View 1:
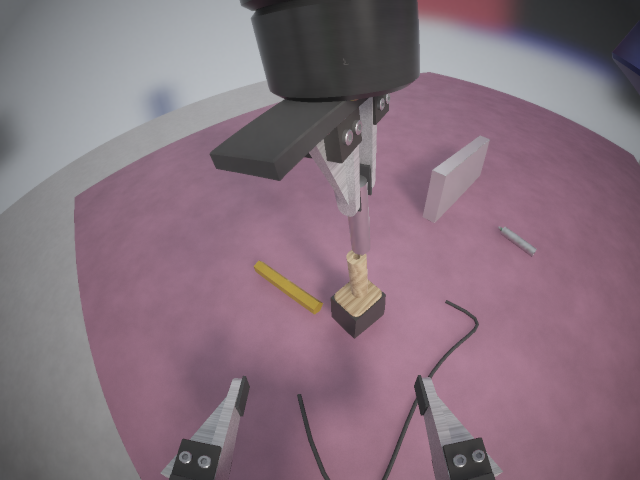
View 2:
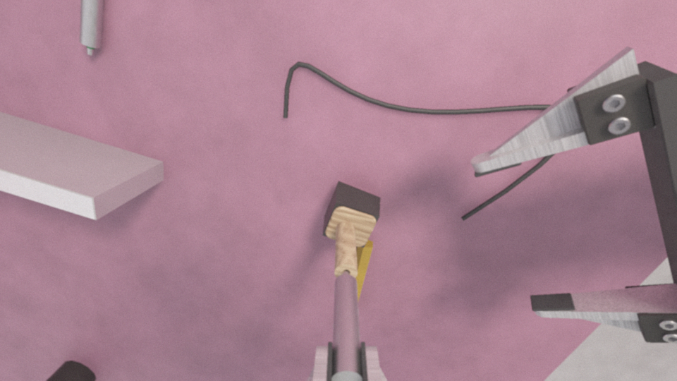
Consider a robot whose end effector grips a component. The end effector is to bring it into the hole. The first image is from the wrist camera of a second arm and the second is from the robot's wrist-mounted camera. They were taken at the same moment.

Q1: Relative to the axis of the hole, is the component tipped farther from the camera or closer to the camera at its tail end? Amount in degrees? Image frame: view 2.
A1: 0.0 degrees
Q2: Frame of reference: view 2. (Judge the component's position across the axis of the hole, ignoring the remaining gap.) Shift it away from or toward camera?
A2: Away
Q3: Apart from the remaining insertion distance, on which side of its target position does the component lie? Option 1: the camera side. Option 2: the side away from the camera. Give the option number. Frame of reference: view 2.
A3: 1
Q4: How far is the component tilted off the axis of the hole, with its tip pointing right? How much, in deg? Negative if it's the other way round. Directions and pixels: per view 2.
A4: 0.0
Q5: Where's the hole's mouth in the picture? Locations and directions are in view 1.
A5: (356, 256)
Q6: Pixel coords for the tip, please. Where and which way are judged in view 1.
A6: (361, 254)
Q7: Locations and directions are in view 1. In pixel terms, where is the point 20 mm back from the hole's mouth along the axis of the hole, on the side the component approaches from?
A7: (354, 235)
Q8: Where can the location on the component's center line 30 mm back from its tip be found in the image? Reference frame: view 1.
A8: (358, 218)
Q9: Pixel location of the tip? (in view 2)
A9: (345, 273)
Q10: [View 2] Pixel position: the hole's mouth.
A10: (346, 272)
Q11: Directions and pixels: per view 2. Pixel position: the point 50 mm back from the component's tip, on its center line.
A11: (346, 366)
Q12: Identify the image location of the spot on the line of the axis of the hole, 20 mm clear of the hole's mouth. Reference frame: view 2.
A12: (346, 302)
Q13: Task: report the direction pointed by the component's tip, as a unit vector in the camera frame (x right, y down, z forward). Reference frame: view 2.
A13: [0.01, -0.48, 0.88]
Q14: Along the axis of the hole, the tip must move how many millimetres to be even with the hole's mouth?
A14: 4.0 mm
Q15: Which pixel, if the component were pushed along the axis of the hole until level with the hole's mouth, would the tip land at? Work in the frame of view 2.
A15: (345, 267)
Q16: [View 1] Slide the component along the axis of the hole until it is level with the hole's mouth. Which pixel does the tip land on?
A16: (361, 258)
